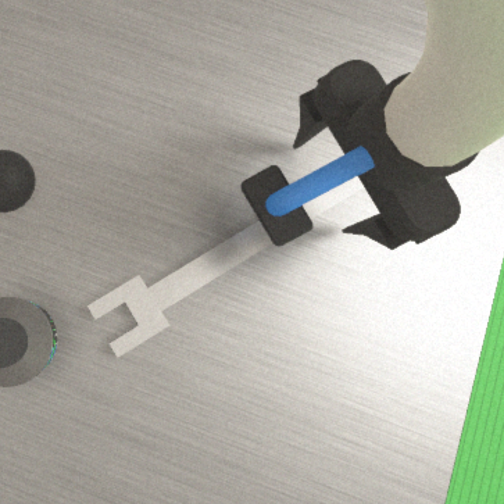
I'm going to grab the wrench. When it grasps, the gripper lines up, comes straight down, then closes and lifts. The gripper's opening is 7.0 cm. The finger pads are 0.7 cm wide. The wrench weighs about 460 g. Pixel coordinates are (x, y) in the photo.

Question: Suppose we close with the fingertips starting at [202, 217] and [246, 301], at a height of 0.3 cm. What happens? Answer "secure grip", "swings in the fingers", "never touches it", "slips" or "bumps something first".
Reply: secure grip
